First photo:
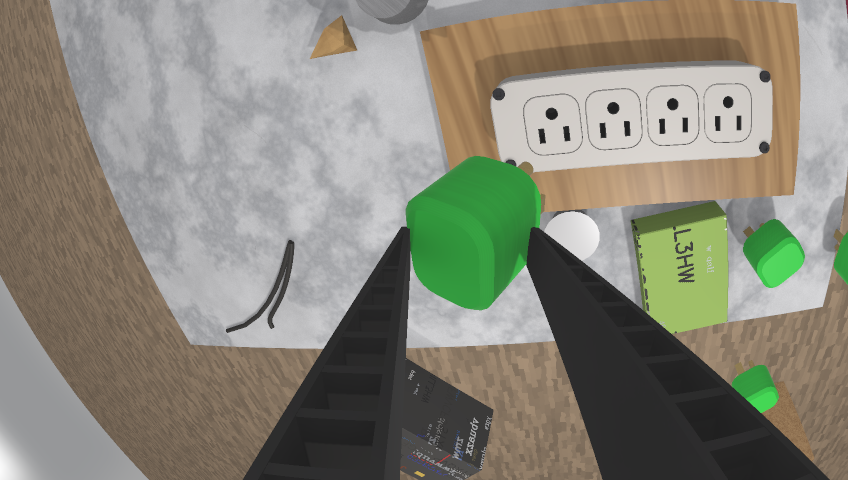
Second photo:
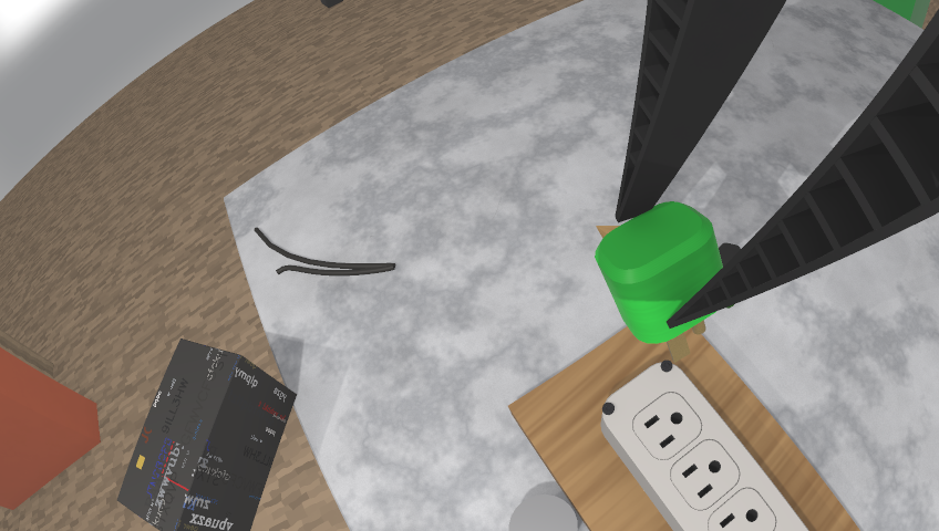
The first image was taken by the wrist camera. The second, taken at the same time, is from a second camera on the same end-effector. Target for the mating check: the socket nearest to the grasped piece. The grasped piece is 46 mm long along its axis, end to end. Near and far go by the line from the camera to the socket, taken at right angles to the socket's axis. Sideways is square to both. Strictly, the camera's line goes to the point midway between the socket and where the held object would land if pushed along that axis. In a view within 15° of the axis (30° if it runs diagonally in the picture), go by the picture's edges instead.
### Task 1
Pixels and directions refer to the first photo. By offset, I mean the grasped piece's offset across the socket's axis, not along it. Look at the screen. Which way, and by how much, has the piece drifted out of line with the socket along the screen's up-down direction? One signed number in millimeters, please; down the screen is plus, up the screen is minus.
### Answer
+2.2 mm

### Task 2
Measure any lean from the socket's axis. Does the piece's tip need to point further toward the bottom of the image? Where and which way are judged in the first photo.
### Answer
Yes

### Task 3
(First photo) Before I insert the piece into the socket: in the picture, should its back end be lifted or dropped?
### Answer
Lifted

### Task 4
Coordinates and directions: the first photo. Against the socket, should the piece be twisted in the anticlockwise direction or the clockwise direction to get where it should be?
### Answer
anticlockwise

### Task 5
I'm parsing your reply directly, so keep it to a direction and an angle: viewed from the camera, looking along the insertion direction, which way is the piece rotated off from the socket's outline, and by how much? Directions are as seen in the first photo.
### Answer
clockwise 12°

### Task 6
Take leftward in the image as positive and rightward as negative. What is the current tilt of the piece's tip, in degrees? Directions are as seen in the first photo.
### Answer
-25°

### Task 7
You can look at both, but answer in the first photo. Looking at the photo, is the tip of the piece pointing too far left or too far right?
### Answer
It's pointing too far right.

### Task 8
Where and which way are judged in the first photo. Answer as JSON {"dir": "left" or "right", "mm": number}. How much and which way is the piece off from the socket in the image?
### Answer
{"dir": "left", "mm": 10.5}

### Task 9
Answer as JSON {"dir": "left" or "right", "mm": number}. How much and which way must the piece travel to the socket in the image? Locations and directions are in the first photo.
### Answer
{"dir": "right", "mm": 10.5}

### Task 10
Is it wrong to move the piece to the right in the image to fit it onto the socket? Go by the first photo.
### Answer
No
